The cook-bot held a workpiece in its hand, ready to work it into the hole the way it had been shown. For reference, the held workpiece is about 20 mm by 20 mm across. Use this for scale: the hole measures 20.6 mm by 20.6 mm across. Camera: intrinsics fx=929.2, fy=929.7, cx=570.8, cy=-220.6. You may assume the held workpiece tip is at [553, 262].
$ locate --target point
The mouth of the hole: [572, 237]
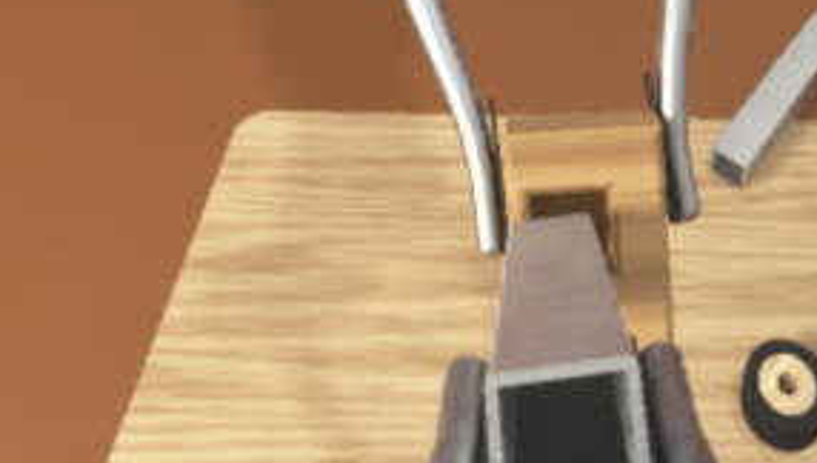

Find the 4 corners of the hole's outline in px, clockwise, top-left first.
[529, 196], [610, 191], [615, 277], [533, 283]
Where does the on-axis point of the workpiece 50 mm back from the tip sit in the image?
[558, 319]
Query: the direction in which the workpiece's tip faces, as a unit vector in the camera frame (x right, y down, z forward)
[-0.04, 0.28, 0.96]
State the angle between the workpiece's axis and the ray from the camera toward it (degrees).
11.1°
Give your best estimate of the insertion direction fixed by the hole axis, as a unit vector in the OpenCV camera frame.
[-0.03, 0.14, 0.99]
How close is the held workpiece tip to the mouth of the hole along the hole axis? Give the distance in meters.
0.0097 m
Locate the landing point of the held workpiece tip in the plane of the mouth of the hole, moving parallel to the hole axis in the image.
[553, 248]
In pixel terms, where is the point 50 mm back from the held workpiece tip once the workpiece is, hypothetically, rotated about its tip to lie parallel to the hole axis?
[557, 361]
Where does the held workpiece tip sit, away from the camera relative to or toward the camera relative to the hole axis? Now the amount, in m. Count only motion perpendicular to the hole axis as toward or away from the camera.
away, 0.0023 m
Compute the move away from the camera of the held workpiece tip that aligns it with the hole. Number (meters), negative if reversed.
-0.0023
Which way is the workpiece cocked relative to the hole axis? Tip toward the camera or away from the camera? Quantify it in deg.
away, 8.1°
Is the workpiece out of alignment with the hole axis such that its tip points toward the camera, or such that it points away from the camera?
away
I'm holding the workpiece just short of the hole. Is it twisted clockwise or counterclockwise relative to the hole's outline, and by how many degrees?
Counterclockwise, 3.3 degrees.
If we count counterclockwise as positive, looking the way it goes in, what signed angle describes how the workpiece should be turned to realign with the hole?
-3.3°
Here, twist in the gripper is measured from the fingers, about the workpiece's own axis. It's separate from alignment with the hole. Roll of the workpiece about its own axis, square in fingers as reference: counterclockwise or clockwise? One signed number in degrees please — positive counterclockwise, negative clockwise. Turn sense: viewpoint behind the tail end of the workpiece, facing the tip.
3.0
